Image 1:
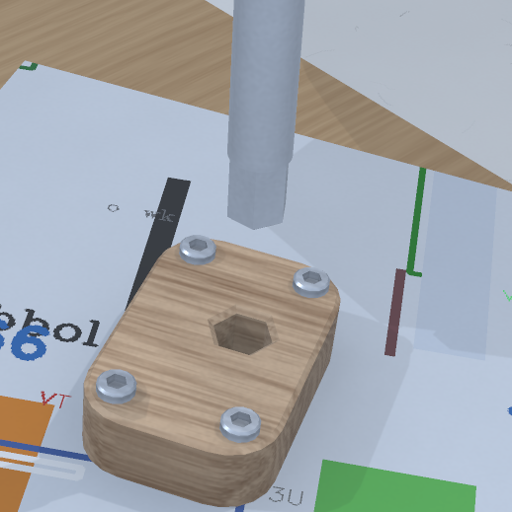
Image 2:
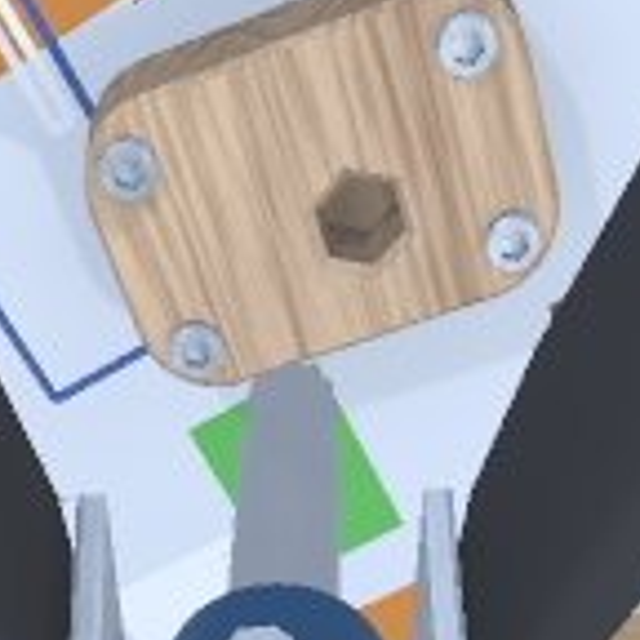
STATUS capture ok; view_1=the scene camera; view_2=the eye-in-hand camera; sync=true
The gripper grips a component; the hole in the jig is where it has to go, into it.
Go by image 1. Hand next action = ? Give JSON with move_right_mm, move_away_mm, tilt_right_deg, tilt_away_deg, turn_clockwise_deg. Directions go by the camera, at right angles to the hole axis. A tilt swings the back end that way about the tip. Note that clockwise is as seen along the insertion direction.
{"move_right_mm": 0.1, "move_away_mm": 8.8, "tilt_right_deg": 3, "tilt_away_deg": 1, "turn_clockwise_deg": -18}
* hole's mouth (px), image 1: (243, 329)
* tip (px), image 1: (256, 212)
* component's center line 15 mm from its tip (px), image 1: (262, 120)
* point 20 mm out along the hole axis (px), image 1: (255, 225)
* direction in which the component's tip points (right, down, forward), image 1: [-0.04, 0.72, 0.69]
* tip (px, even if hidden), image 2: (292, 403)
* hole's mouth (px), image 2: (360, 224)
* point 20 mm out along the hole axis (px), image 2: (371, 308)
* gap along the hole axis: 29 mm
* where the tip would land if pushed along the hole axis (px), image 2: (286, 272)
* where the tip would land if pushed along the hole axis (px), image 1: (237, 369)
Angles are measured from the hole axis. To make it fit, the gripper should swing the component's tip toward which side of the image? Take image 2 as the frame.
Left
